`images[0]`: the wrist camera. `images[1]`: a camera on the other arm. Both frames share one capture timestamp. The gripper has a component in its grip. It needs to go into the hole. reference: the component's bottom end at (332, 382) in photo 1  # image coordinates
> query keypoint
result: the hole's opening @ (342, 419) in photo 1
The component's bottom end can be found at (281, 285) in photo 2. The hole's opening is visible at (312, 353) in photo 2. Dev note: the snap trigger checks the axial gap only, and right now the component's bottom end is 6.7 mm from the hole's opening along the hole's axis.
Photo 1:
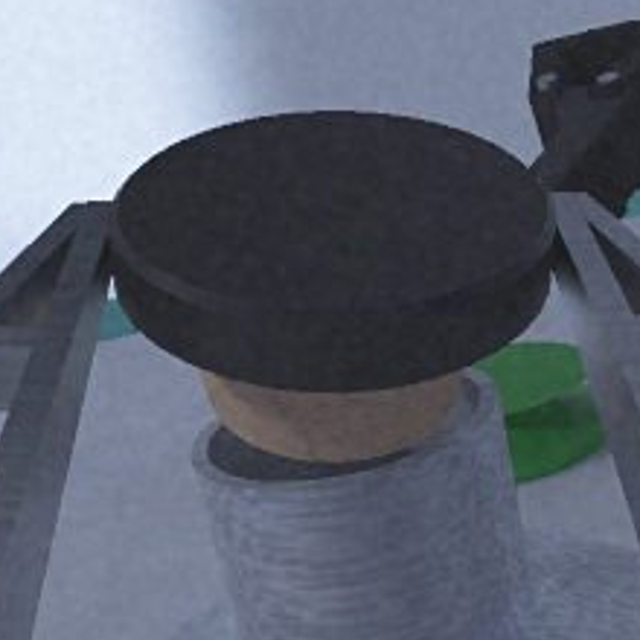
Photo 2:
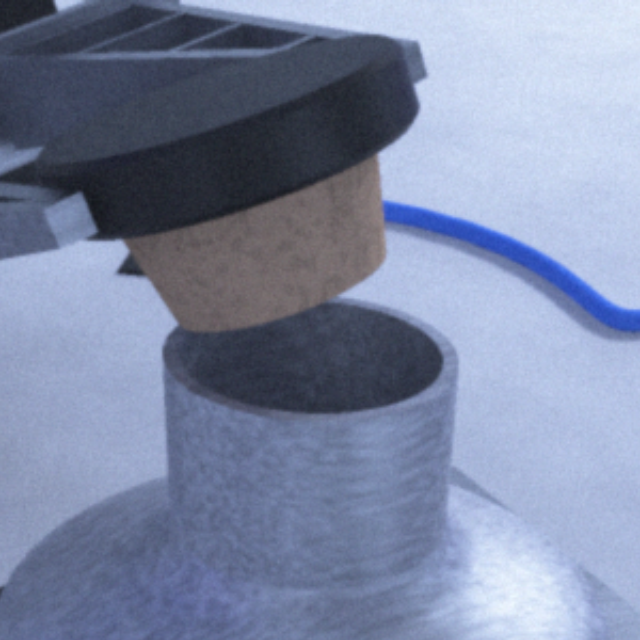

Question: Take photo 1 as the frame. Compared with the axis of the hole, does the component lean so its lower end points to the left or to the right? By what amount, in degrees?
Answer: left, 10 deg

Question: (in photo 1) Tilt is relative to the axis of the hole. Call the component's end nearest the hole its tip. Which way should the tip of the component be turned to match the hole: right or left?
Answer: Right

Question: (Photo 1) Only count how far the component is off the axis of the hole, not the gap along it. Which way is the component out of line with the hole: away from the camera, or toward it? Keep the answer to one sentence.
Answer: It is out of line toward the camera.

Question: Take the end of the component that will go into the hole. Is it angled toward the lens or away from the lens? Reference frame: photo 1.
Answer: Away from the lens

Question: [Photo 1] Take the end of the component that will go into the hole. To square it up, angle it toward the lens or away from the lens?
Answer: Toward the lens
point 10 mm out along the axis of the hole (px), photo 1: (324, 338)
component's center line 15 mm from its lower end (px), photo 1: (332, 264)
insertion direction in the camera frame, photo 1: [0.23, 0.96, 0.13]
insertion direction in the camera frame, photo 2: [-0.08, 0.81, 0.58]
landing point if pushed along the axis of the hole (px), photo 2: (281, 335)
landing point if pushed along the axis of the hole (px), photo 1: (344, 438)
